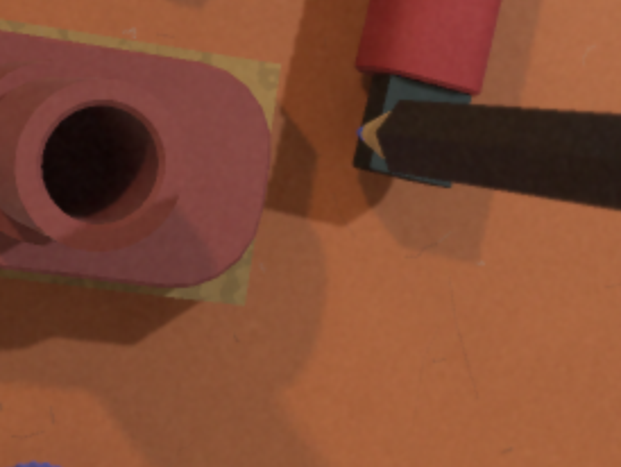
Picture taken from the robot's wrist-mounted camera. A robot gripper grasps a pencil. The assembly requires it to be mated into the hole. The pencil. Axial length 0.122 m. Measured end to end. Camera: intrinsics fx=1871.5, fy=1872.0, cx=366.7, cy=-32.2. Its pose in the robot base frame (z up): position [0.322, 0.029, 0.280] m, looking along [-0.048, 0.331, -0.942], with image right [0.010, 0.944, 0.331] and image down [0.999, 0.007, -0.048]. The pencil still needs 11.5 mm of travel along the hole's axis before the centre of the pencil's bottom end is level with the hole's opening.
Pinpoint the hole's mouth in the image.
(101, 165)

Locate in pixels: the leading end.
(360, 132)

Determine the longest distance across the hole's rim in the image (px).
120

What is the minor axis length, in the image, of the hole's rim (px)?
116

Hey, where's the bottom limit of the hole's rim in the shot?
(101, 224)

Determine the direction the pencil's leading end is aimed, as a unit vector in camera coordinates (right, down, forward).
[-0.33, 0.04, 0.94]

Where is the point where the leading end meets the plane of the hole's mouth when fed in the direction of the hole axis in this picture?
(326, 128)

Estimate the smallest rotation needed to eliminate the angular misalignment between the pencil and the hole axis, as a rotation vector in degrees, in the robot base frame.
[0, 0, 0]

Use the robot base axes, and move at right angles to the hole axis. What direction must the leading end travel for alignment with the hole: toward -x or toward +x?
+x

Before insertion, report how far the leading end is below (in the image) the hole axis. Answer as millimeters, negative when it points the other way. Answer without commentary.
-4

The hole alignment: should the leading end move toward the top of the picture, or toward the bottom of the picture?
Down

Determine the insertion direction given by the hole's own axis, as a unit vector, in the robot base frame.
[0.00, 0.00, -1.00]

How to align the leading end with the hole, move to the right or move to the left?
Left

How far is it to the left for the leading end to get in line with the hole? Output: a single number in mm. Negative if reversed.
26

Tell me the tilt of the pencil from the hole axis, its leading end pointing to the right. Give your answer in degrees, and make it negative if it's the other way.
0

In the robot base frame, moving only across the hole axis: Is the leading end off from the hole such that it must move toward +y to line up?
No

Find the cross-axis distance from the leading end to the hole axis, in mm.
26
